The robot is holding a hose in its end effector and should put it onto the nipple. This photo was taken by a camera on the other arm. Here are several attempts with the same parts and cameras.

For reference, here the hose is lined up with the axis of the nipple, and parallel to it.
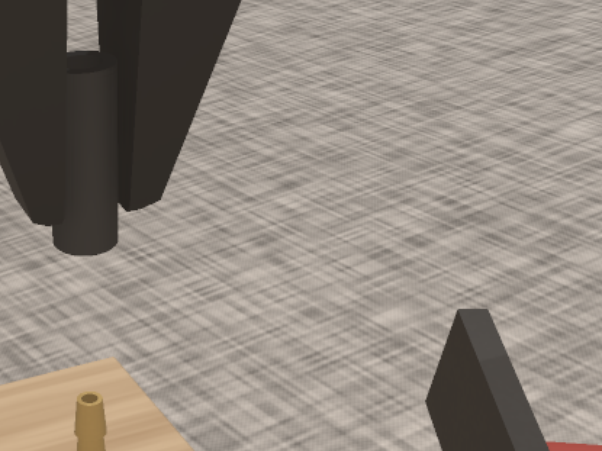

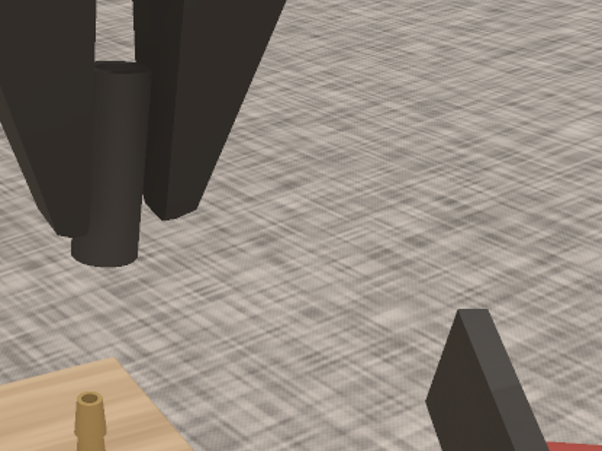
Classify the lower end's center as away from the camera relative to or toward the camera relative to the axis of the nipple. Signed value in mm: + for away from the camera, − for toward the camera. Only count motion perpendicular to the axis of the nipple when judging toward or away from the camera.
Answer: -4
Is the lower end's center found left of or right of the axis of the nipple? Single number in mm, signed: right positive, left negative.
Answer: 2
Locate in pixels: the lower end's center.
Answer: [103, 256]

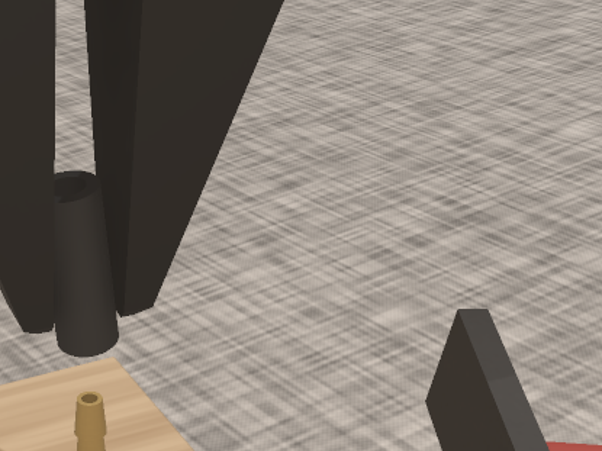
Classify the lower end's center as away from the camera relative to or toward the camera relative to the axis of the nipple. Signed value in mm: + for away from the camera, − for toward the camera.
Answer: 0
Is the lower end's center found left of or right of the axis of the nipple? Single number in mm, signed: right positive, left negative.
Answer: 0
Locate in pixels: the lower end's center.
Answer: [88, 340]

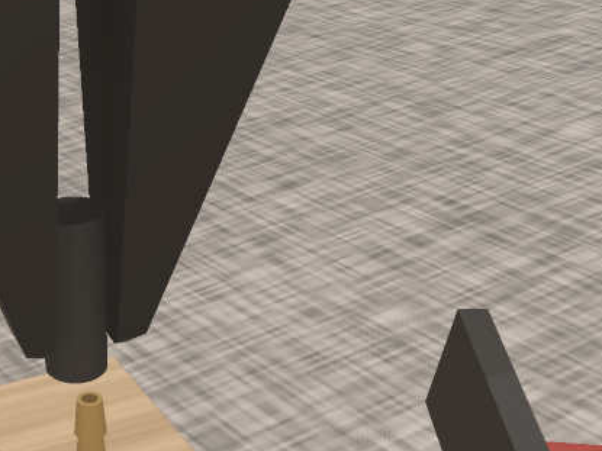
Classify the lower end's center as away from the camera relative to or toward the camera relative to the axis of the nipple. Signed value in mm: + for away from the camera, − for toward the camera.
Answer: -2
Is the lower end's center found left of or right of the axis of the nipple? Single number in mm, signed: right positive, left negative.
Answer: -2
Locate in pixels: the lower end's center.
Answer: [76, 367]

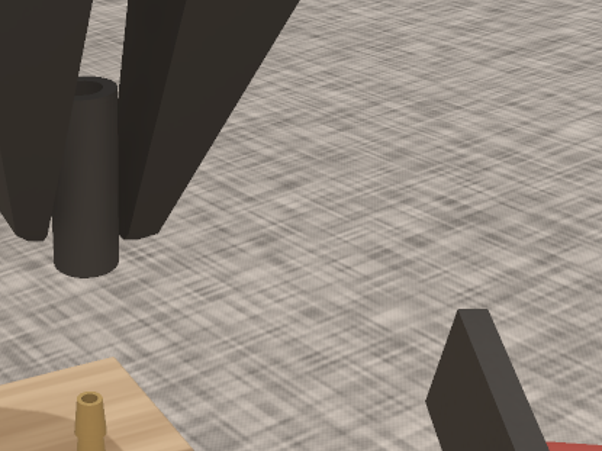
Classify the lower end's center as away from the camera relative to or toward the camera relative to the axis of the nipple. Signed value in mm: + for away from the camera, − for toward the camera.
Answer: 0
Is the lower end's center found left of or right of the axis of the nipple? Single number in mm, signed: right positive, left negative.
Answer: 0
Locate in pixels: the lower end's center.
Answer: [86, 263]

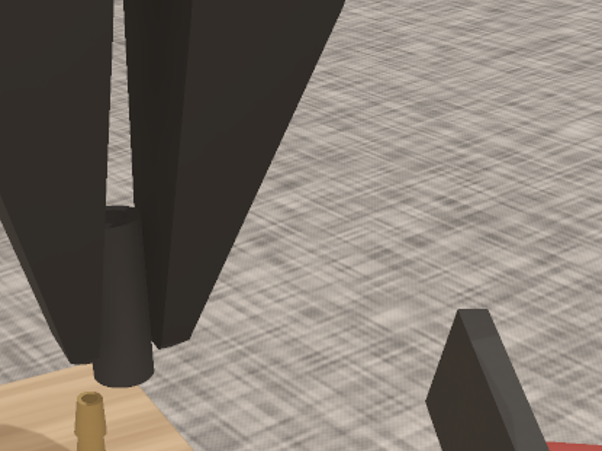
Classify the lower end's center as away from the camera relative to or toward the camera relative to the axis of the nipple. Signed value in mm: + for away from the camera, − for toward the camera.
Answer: 1
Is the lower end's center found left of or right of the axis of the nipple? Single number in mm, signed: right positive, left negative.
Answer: 5
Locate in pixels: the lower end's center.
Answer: [124, 374]

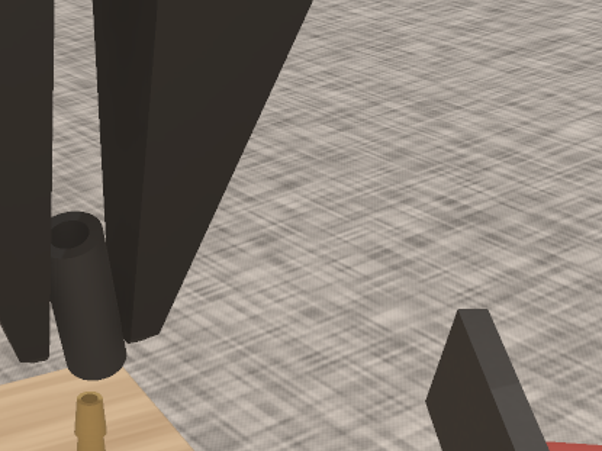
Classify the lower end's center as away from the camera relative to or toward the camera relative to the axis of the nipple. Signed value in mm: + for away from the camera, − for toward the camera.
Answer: 1
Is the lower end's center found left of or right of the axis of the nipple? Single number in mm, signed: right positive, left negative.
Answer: 1
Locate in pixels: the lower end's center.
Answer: [96, 358]

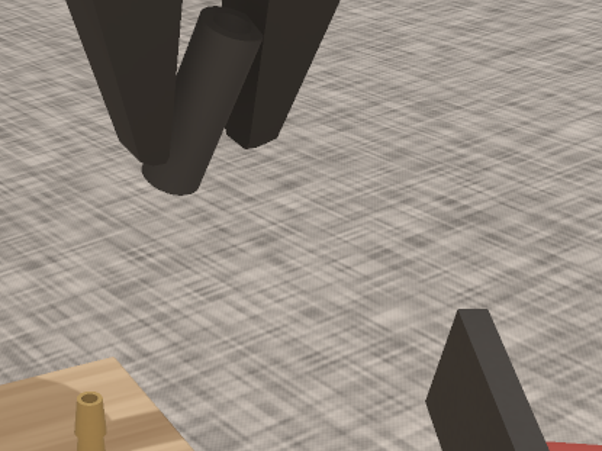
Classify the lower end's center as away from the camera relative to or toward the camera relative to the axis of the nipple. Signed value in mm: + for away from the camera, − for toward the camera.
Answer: 18
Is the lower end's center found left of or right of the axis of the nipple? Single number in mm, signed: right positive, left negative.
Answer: 12
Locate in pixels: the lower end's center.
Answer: [169, 178]
